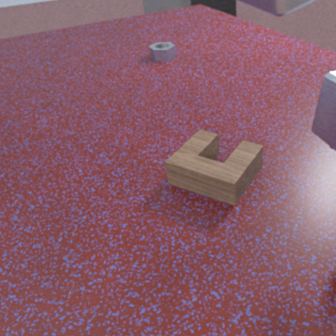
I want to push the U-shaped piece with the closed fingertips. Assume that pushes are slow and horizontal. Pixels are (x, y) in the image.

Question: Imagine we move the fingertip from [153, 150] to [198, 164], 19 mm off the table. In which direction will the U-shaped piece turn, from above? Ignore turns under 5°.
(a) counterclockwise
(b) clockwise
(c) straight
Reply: a
